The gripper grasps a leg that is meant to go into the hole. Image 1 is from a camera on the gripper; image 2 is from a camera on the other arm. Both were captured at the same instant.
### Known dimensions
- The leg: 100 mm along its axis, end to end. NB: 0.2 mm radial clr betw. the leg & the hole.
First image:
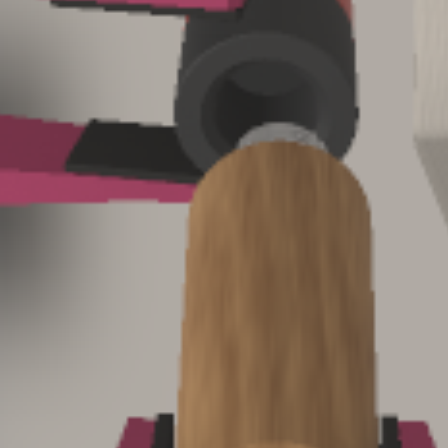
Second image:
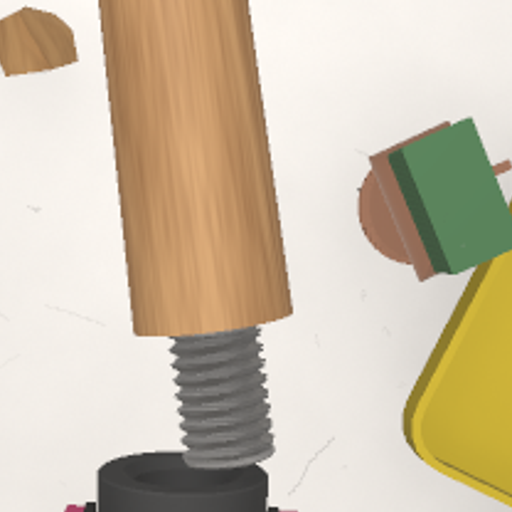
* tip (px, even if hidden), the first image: (280, 167)
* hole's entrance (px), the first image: (265, 117)
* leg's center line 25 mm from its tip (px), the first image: (279, 232)
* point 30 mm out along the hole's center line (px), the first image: (261, 220)
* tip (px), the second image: (229, 457)
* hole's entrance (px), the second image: (182, 471)
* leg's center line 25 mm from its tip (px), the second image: (211, 309)
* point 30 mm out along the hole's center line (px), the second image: (186, 289)
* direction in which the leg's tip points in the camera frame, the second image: [0.13, 0.97, 0.18]
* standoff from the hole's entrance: 1.9 mm
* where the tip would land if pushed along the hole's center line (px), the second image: (229, 468)
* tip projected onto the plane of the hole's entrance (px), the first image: (280, 161)
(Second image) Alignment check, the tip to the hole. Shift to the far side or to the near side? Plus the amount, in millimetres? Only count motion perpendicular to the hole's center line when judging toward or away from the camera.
near side, 2.4 mm
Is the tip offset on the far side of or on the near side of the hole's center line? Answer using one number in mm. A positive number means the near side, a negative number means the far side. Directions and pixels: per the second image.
-2.4
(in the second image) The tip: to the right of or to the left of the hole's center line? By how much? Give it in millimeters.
right, 7.8 mm
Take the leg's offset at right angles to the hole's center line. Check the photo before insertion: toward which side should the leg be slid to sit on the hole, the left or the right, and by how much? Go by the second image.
The left, 7.8 mm
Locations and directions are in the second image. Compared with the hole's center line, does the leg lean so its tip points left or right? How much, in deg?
right, 9°
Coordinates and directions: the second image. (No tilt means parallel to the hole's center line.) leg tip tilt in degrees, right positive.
9
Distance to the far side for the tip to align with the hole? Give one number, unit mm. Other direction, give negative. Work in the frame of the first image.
-7.8
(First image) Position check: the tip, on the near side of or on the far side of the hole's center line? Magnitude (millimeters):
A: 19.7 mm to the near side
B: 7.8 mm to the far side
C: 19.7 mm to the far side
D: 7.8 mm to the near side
B
